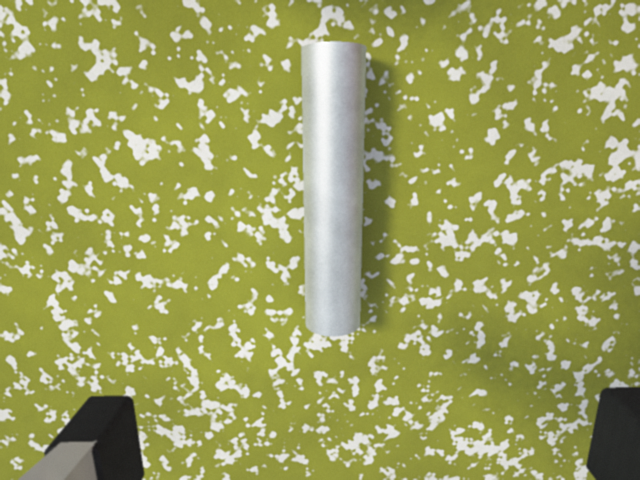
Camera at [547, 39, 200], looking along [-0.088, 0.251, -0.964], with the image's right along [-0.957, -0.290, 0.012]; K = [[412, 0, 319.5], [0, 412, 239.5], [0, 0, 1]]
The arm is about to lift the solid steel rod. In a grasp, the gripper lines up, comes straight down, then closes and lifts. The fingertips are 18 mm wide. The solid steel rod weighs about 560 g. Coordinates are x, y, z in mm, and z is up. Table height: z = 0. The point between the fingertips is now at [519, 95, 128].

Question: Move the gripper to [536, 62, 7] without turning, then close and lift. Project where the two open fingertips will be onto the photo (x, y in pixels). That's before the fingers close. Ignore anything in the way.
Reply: [222, 183] and [424, 180]

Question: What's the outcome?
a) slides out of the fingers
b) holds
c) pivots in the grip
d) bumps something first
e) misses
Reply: b

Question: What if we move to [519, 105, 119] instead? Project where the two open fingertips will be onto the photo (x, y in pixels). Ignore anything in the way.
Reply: [149, 440] and [547, 433]

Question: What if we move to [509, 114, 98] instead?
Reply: [205, 423] and [528, 417]

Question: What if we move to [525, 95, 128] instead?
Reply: [112, 430] and [566, 422]

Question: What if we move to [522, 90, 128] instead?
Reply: [133, 413] and [593, 405]

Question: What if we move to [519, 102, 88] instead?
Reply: [189, 359] and [498, 354]
